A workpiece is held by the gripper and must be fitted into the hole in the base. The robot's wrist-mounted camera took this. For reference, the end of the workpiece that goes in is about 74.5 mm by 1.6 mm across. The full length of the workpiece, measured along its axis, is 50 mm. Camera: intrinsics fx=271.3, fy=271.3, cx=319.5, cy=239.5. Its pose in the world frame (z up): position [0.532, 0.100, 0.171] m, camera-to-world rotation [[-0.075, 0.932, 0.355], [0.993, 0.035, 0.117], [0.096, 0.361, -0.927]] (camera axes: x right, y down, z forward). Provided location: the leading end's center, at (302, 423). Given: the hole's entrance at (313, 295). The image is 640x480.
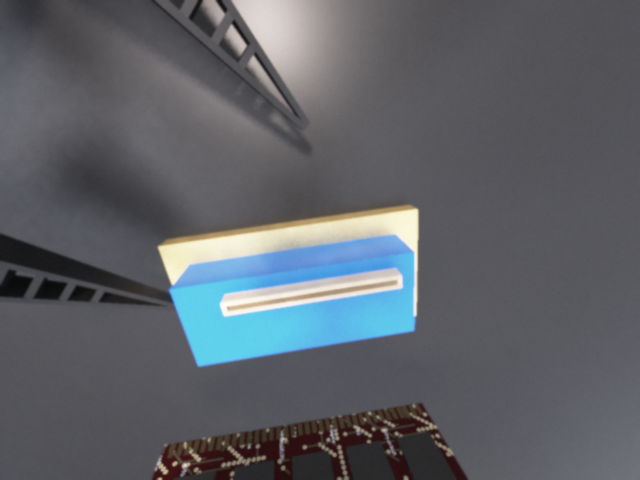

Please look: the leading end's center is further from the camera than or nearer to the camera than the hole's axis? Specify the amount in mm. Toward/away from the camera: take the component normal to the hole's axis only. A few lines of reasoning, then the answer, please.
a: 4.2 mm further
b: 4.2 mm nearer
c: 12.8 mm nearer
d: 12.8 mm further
Leading end at (302, 423), hole at (313, 295)
Gap along the axis ≈ 47.0 mm
Pushed straight in, it lands at (298, 321)
Its miss has a component of 24.1 px further from the camera
Scale that way ≈ 1.89 px/mm
Offset = 24.1 / 1.89 = 12.8 mm
So: d
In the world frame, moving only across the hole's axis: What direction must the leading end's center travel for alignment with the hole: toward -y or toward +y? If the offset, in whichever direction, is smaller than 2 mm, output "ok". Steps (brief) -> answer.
Move to the right ≈ 7.6 mm, along [-0.12, 0.99, 0.00]
Move further from the camera ≈ -12.8 mm, along [0.99, 0.12, 0.00]
y: 7.6 × 0.99 + -12.8 × 0.12 = 6.0 mm
So: +y
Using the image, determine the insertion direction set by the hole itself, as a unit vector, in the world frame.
[0.00, 0.00, -1.00]
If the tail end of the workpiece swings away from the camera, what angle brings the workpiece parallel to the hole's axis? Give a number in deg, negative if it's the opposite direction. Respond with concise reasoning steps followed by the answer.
If it were straight, the workpiece would be seen about 55° from end-on
It's seen about 50° from end-on
Its tail end leans 55 - 50 = 5° nearer to the camera, so its leading end points further from the camera
So: 5
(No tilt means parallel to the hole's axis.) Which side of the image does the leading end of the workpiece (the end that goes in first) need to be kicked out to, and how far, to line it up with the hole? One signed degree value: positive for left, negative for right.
-4°
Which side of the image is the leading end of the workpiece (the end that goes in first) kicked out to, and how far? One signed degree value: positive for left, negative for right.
4°
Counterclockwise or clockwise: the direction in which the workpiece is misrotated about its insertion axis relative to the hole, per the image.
clockwise
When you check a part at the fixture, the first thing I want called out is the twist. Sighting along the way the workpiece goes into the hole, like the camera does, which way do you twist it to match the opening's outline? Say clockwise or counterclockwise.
counterclockwise
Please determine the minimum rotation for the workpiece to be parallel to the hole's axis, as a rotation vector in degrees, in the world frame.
[3, 5, 0]
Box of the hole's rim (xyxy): [226, 279, 397, 311]
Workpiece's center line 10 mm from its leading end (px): (305, 459)
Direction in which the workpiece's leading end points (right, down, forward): [-0.16, -0.27, 0.95]
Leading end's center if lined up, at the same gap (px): (326, 388)
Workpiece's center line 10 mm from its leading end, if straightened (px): (303, 462)
